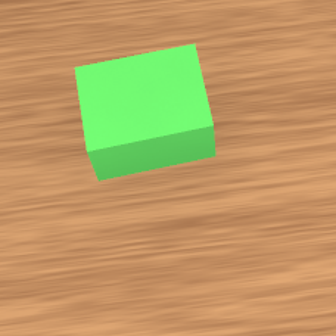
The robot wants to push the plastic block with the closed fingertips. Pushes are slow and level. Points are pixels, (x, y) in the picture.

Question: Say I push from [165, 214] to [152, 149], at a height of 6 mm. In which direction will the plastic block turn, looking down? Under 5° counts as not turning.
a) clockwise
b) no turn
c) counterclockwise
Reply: b
